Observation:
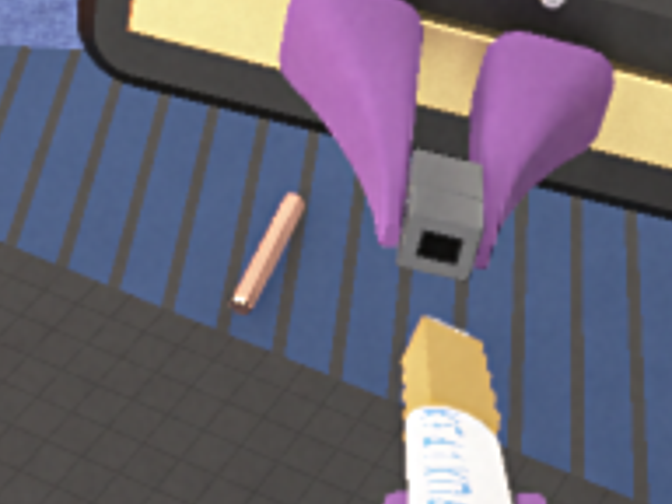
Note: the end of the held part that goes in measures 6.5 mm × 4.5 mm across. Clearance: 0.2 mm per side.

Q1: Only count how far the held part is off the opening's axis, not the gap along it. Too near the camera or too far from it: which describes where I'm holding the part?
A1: Too far from it.
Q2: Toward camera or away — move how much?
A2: 3 mm toward the camera.
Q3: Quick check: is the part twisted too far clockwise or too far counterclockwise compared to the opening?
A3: clockwise
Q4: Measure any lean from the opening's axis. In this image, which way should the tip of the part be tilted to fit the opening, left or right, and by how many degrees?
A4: Right, 2 degrees
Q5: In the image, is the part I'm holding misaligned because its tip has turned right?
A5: No
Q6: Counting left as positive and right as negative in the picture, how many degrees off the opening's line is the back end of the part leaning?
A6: -2°
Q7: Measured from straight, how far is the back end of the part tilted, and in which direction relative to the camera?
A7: 17°, toward the camera
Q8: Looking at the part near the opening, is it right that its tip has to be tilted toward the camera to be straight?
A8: Yes
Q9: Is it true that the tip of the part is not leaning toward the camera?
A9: Yes
